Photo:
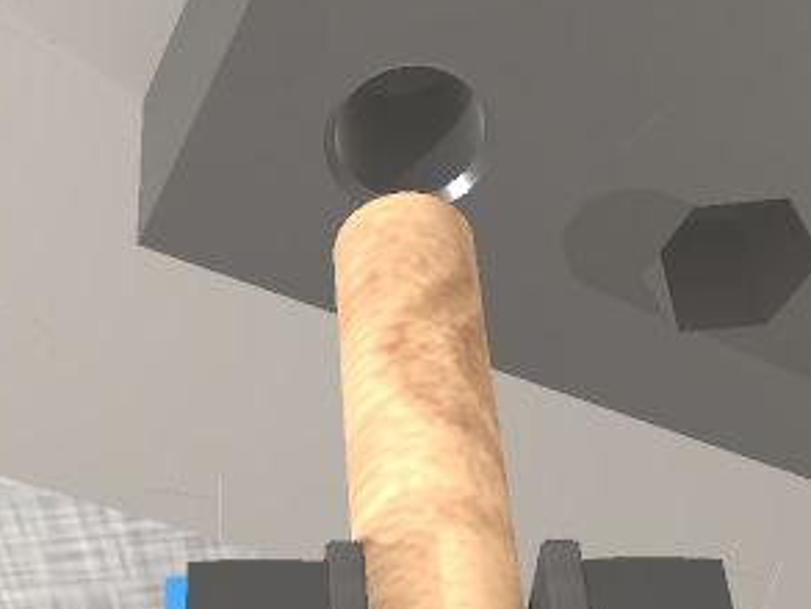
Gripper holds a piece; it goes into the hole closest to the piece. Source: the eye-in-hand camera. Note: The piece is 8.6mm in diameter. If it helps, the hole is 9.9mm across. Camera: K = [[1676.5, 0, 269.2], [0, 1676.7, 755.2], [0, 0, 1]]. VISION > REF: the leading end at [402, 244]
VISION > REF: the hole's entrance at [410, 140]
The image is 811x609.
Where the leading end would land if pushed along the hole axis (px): [392, 140]
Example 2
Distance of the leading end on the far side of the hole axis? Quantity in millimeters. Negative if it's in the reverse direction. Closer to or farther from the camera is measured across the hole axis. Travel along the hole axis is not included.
0
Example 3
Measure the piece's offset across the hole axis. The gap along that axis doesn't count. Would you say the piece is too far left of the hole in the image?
Yes
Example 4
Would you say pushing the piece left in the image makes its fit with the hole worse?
Yes
